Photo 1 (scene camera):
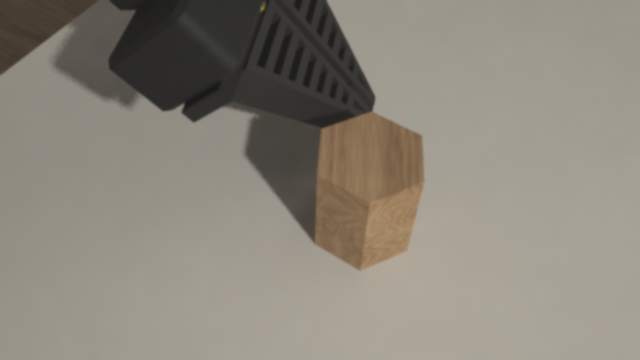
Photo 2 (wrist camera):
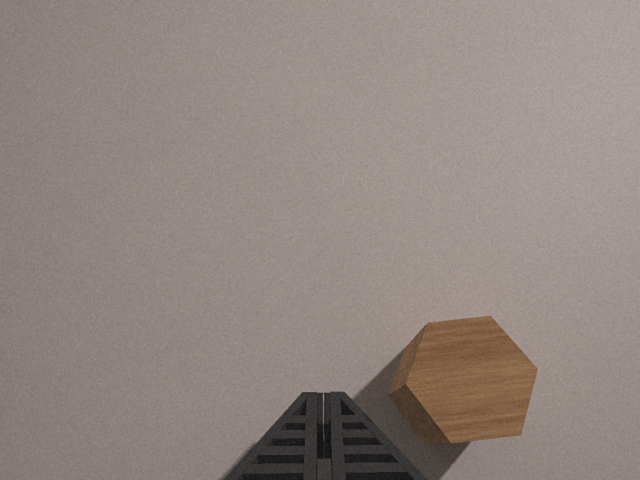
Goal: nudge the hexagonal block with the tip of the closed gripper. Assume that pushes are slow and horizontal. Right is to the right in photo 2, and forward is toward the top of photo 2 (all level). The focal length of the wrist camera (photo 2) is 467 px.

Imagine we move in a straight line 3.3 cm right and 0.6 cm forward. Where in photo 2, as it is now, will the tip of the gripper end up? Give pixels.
(416, 392)

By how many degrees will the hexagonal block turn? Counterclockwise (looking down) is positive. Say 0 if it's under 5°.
0

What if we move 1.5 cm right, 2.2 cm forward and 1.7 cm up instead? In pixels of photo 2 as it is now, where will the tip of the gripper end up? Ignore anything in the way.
(367, 337)
